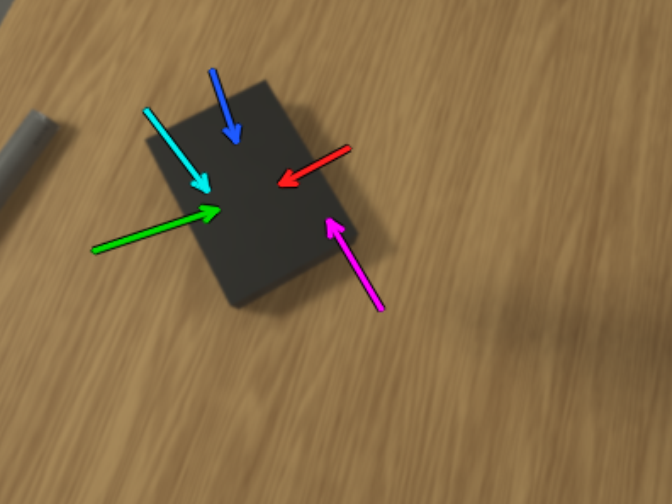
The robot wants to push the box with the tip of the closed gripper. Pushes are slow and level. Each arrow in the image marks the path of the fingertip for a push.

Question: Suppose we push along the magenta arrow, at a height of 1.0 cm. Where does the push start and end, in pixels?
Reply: From (381, 308) to (329, 221)

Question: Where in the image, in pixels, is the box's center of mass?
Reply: (252, 193)

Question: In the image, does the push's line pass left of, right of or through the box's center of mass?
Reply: Right of it

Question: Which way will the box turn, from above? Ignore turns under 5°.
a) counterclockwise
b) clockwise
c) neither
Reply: a
